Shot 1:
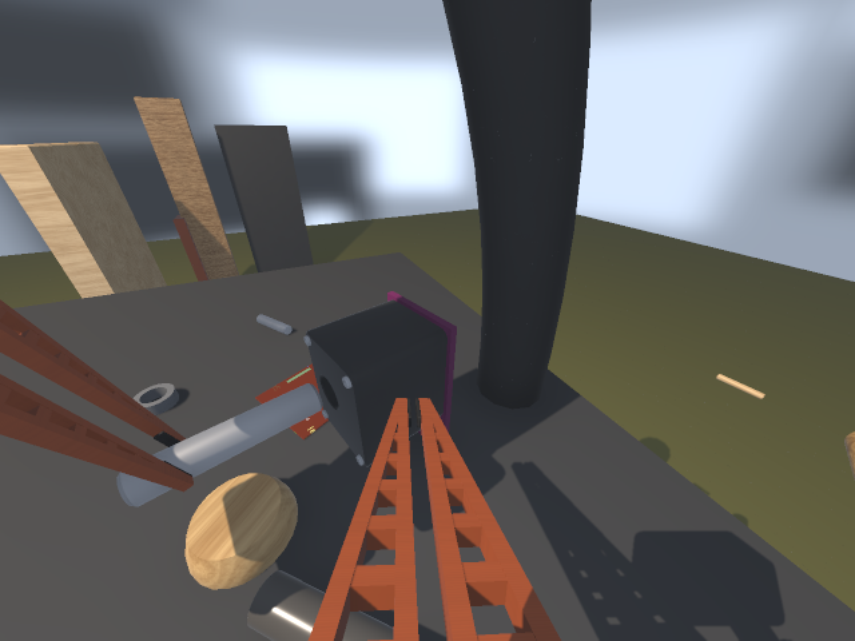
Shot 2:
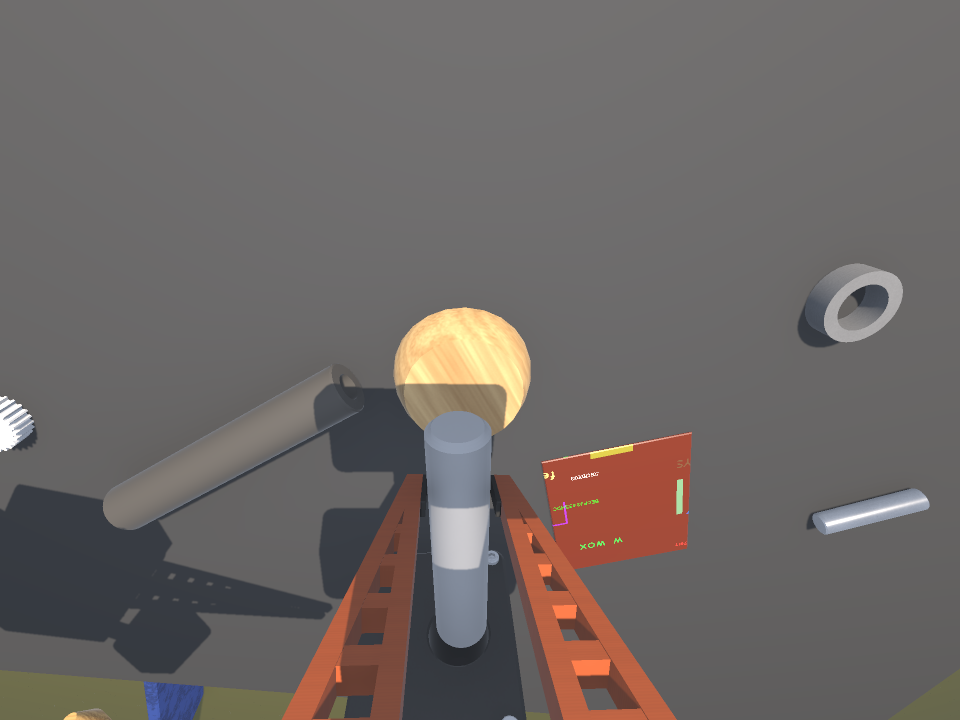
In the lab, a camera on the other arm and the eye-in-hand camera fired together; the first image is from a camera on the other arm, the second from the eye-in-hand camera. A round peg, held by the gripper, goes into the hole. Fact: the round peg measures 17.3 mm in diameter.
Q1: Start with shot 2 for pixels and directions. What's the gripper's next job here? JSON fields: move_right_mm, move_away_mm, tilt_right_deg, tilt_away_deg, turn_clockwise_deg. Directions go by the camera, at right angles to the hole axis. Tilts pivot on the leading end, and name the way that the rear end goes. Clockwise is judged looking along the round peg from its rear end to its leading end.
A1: {"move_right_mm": -1.1, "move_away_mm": 1.3, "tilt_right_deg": 0, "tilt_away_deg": 0, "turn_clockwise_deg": 0}
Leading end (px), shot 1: (317, 395)
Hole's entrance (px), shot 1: (329, 392)
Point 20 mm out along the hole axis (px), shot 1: (295, 409)
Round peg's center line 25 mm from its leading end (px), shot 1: (272, 417)
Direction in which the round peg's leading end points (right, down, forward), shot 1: [0.76, -0.34, 0.56]
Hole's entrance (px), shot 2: (458, 632)
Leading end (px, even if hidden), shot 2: (461, 624)
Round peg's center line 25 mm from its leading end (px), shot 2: (460, 578)
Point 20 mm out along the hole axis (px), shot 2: (457, 597)
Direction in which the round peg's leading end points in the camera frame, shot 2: [0.00, 0.88, 0.48]
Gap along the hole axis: 7 mm
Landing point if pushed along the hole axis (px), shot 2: (461, 636)
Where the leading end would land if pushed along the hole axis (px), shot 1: (327, 390)
